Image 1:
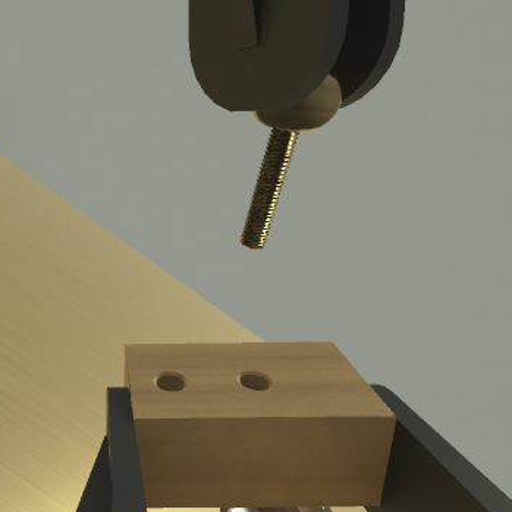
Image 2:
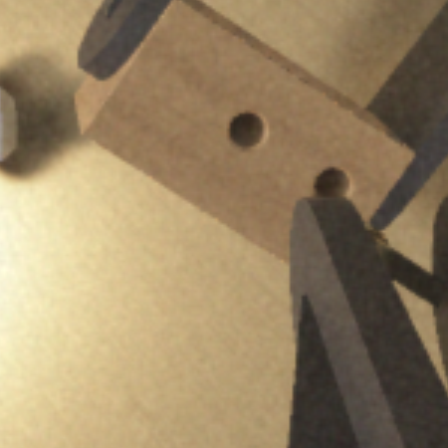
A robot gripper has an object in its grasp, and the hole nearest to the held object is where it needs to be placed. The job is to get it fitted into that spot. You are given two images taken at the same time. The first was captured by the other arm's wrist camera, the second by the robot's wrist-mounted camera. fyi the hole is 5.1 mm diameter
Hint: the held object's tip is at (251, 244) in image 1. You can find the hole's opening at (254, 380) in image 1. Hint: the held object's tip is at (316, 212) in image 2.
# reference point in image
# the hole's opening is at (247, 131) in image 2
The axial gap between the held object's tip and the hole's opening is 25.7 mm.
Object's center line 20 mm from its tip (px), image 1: (286, 124)
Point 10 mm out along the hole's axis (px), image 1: (259, 329)
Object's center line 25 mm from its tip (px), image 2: (389, 261)
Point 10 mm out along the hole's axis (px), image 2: (264, 156)
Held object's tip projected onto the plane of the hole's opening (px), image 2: (264, 138)
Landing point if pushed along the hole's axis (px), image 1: (240, 381)
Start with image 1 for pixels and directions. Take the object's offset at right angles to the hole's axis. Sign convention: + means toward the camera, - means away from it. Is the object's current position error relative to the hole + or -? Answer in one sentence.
The error is +.
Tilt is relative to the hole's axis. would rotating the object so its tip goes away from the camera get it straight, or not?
no
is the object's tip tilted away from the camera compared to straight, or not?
yes
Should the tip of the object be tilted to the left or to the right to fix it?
The tip should be tilted to the right.
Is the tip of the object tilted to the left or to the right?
The tip is tilted to the left.
